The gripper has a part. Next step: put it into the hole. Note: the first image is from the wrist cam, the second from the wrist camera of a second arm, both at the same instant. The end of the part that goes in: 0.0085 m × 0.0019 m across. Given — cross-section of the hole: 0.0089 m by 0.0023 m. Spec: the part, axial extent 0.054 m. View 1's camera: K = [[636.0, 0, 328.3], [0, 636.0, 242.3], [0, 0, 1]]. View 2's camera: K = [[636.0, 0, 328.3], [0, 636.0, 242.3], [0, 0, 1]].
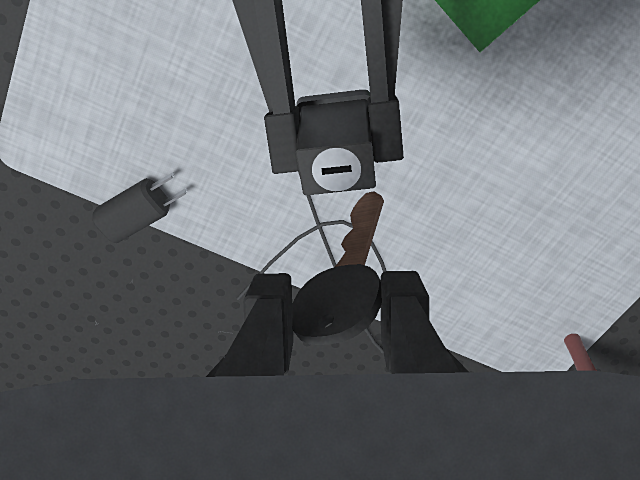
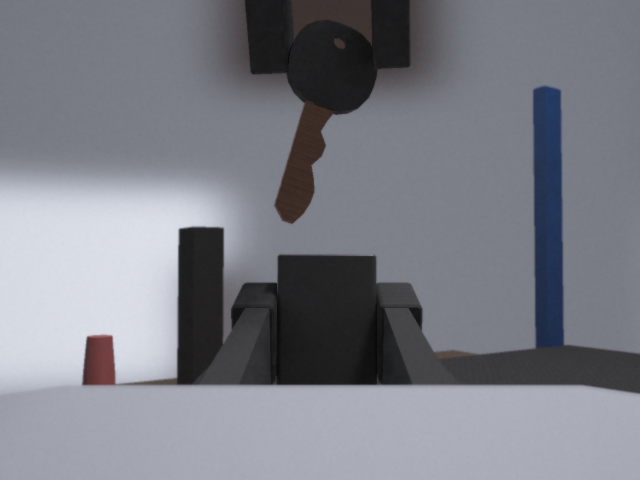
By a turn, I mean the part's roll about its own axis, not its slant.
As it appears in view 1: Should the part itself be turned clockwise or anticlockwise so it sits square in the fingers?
clockwise
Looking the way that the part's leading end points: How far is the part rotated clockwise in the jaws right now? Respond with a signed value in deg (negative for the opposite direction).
-24
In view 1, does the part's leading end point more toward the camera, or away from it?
away
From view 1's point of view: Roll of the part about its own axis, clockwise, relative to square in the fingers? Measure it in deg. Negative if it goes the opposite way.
-24
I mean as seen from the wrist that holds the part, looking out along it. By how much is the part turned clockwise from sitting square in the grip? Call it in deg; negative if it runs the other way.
-24
